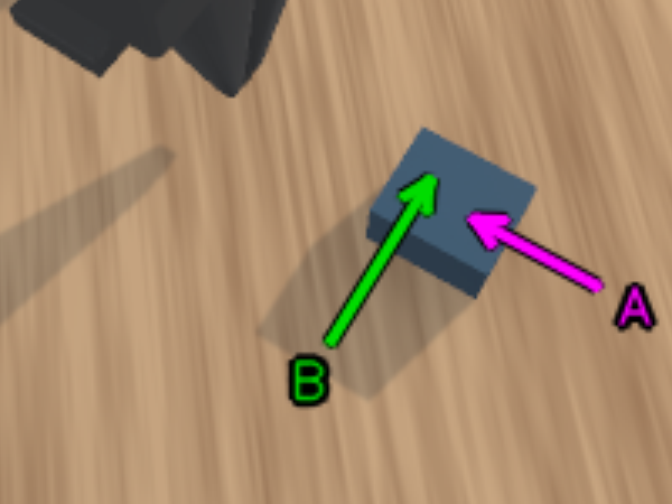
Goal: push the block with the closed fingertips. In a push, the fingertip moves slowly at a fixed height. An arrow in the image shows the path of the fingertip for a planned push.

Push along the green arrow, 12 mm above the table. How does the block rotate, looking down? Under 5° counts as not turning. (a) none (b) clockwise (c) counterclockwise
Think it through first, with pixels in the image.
The push goes from (330, 341) to (429, 180).
In the image, it goes mostly up.
The center of mass is at (449, 213). Projected to the push's height, it's at (450, 209).
The push's line passes left of the center of mass.
Pushing up, left of the center of mass, turns it clockwise.
Answer: b
